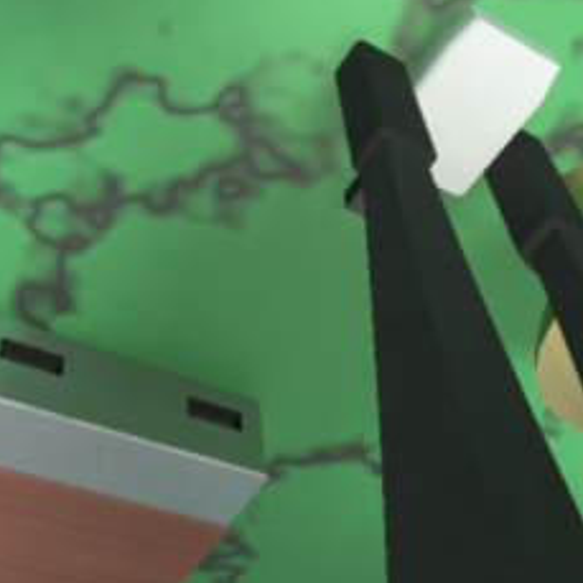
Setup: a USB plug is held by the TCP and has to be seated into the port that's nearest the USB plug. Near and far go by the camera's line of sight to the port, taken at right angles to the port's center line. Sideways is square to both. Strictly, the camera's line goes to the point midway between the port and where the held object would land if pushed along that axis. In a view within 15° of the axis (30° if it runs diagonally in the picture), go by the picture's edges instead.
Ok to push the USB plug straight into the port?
Not yet. Turn the USB plug 5 degrees anticlockwise, as seen from its tail end. Then push it straight in.
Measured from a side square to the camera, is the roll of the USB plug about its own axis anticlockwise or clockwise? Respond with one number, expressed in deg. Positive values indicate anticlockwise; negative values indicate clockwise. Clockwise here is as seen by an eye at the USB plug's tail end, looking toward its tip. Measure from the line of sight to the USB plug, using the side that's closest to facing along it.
+27
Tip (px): (372, 215)
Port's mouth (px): (215, 413)
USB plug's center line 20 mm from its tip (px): (442, 127)
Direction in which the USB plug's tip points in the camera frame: [-0.52, 0.75, 0.41]
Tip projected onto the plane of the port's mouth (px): (215, 413)
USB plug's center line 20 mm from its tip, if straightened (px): (442, 127)
